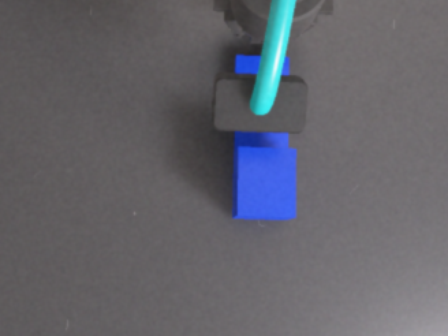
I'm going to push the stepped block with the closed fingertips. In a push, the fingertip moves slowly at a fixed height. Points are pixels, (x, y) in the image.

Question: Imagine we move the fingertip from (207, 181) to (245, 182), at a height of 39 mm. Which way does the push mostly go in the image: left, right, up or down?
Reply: right

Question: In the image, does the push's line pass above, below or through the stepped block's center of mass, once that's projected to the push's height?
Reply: Below it

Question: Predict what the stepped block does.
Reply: It slides, and turns counterclockwise by about 10° (seen from above).
